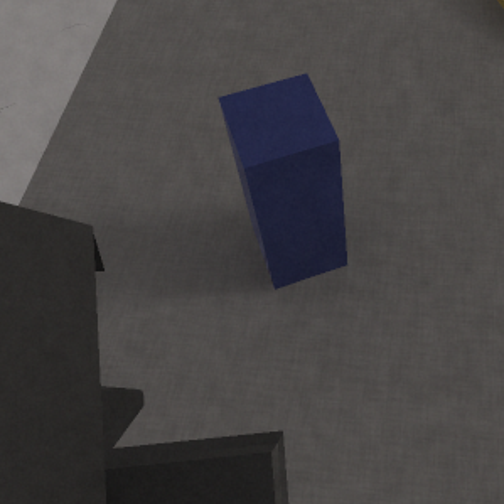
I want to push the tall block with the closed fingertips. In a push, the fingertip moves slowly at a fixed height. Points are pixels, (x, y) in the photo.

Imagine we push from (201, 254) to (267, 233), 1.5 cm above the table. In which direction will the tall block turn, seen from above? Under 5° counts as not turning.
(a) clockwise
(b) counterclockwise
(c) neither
c

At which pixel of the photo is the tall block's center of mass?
(289, 189)

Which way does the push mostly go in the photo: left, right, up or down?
right
